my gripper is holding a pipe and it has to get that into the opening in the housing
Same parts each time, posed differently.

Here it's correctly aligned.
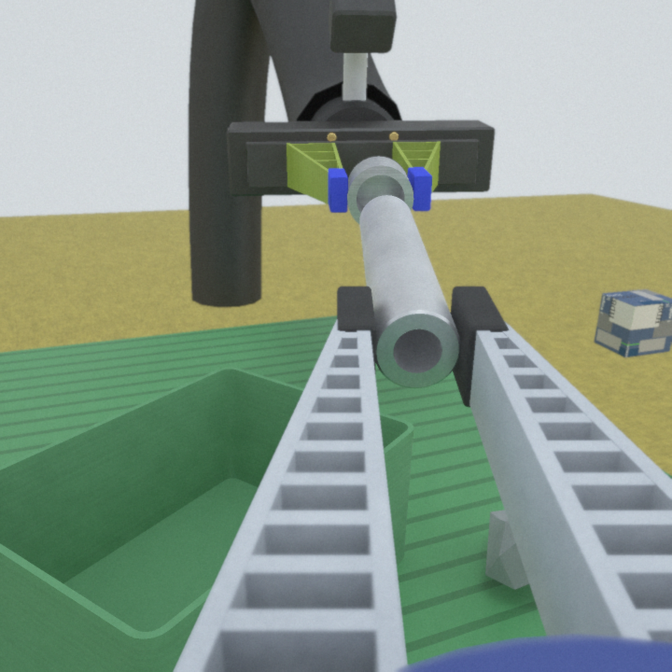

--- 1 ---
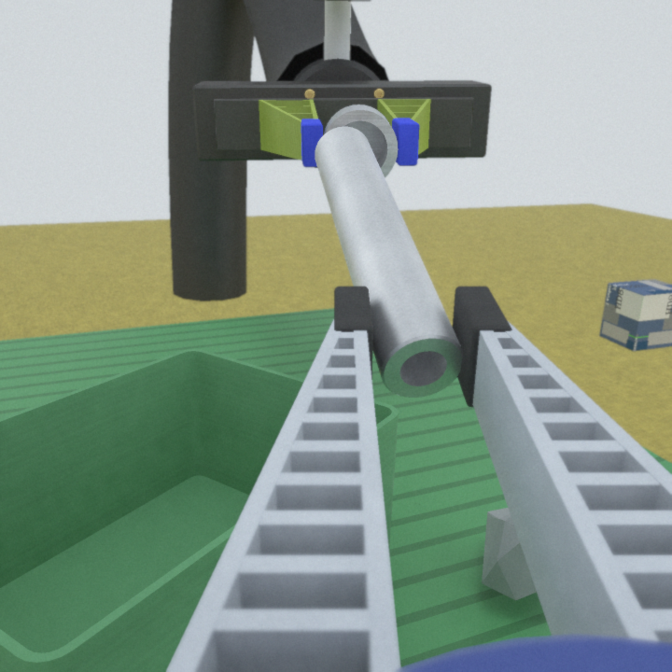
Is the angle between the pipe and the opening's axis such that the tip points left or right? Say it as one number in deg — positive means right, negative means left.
-9
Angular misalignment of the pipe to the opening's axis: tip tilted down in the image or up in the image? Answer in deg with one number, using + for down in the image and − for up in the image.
-17
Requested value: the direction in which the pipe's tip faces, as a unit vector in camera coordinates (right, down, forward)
[-0.16, -0.65, 0.74]

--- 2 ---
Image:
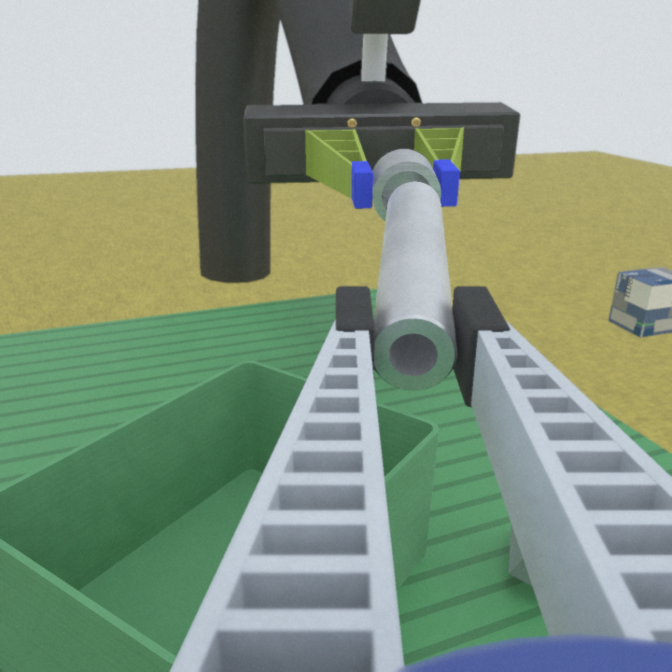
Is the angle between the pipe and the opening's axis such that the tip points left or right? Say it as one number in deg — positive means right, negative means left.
5
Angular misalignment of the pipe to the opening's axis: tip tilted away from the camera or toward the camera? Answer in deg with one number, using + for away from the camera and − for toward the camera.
2
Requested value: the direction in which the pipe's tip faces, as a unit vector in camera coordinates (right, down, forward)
[0.10, -0.47, 0.88]

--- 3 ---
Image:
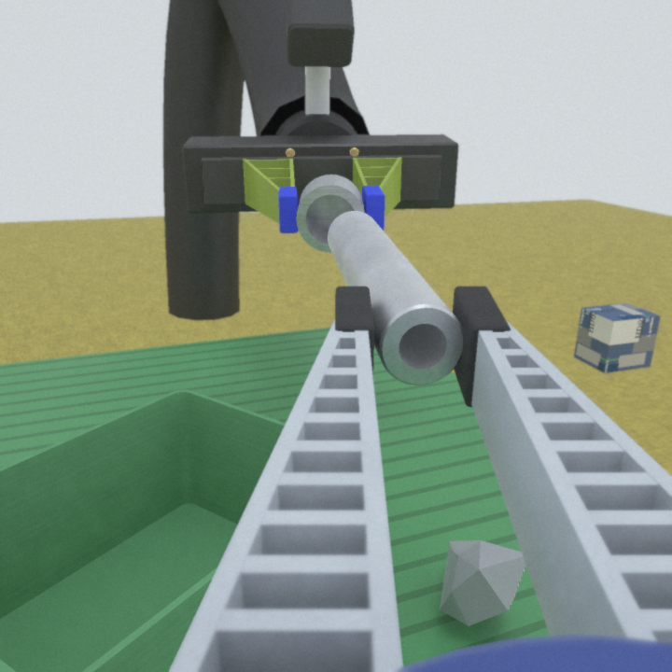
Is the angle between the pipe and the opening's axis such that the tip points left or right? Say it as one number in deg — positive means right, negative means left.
-7
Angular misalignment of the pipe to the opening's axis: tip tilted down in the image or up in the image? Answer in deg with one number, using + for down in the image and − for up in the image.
3
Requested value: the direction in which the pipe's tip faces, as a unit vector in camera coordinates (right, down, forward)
[-0.12, -0.36, 0.93]

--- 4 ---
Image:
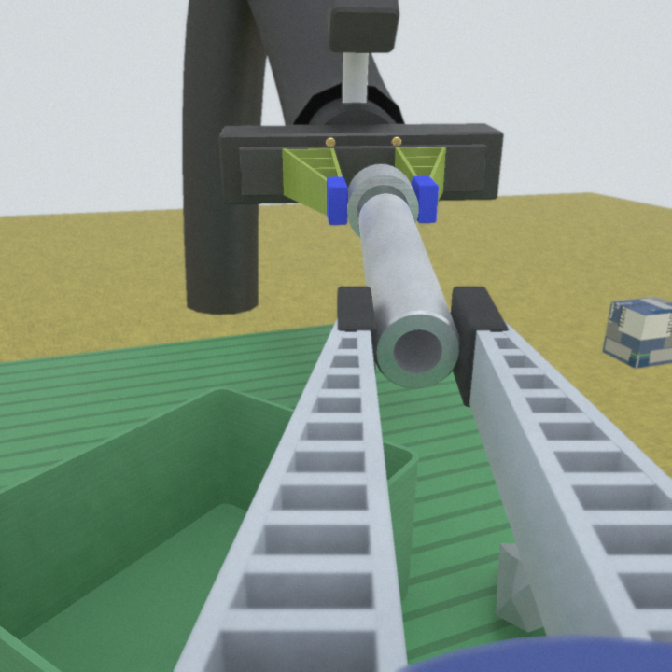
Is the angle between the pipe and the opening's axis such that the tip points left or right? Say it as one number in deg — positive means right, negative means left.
0
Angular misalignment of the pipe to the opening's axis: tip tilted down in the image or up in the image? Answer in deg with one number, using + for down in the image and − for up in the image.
0
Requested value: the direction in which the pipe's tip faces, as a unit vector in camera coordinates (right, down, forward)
[0.00, -0.43, 0.90]
